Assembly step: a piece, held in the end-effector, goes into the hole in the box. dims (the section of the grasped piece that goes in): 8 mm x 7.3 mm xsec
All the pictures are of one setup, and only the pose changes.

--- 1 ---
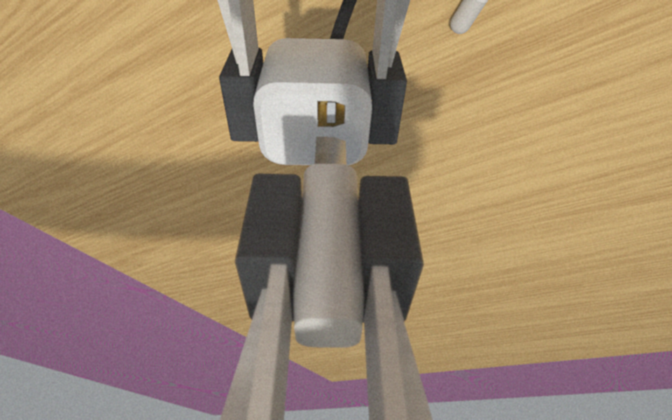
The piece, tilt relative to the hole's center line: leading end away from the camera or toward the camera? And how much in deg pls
0.0°

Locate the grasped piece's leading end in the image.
[330, 149]

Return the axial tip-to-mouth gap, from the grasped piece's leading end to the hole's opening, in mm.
16 mm

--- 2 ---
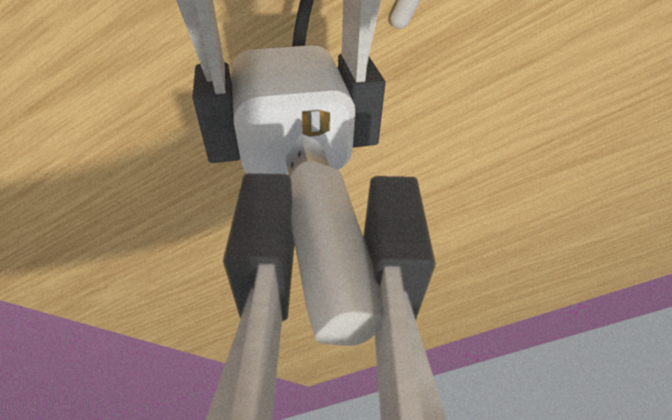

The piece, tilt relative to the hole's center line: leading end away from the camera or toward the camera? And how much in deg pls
0.0°

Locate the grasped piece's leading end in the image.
[305, 150]

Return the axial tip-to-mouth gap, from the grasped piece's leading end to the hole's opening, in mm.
11 mm

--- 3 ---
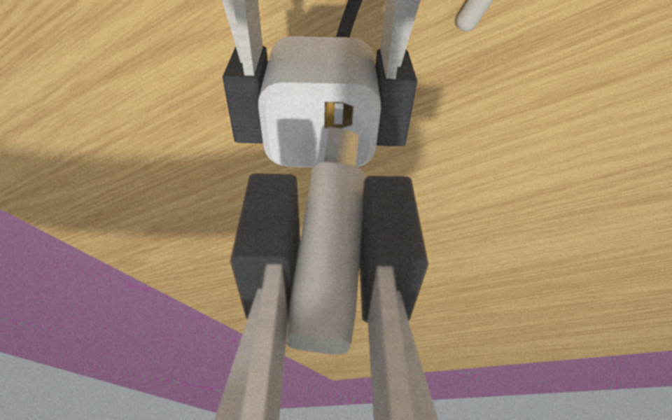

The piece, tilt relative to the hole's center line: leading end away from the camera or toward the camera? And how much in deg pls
Toward, 9.0°

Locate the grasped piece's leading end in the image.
[342, 140]

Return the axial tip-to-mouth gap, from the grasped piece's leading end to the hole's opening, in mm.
13 mm

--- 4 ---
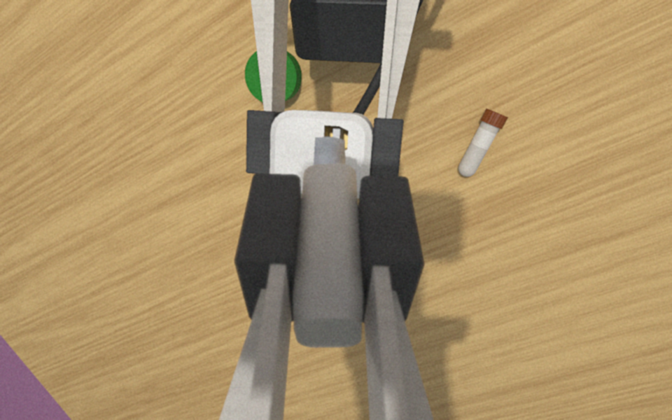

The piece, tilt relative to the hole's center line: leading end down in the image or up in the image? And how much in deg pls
Up, 32.3°

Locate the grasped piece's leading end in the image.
[330, 149]

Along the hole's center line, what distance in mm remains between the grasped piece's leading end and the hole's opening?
Hard to tell from nearly end-on: roughly 22 to 36 mm. A look from the side would help.

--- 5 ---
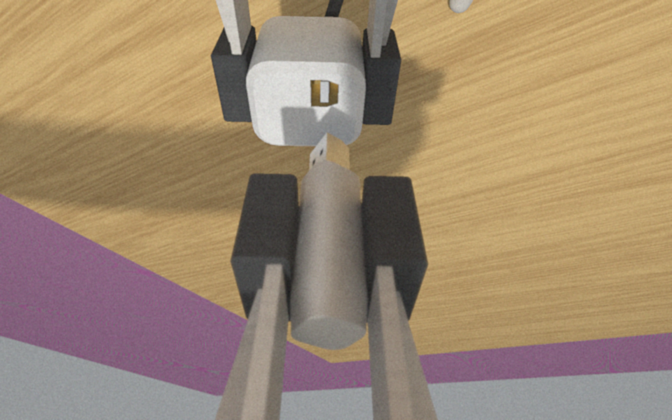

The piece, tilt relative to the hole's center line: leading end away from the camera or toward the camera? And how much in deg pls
Away, 2.2°

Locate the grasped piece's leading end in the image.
[330, 149]

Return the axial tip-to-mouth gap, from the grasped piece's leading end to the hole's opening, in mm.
19 mm

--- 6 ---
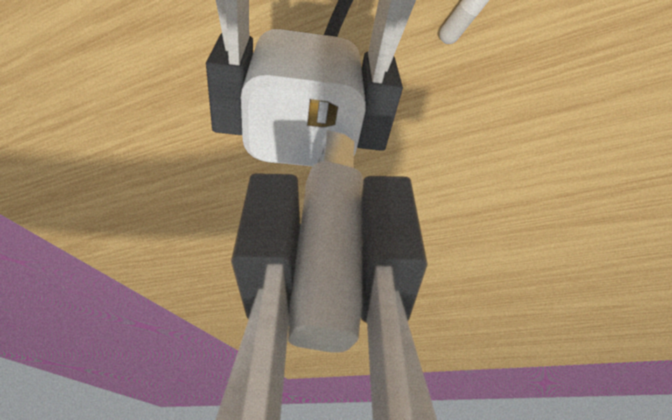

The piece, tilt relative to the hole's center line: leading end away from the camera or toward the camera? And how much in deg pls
Toward, 4.0°

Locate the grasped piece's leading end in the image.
[336, 144]

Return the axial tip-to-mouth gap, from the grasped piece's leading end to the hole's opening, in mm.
12 mm

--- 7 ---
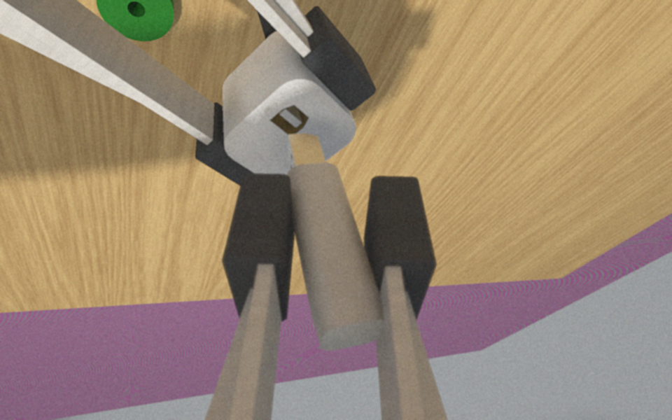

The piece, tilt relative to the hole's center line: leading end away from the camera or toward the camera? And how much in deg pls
Toward, 1.8°

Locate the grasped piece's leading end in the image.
[302, 145]

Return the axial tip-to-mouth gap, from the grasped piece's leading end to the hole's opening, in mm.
12 mm

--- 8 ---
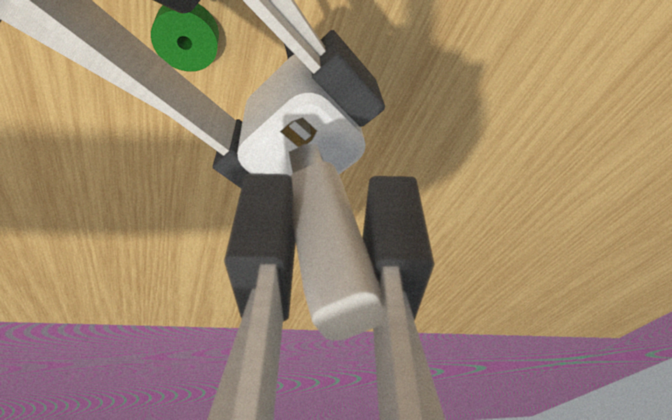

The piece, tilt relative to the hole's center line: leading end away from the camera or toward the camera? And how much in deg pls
Away, 3.9°

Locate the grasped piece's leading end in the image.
[307, 157]

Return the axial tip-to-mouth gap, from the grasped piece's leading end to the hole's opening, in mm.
12 mm
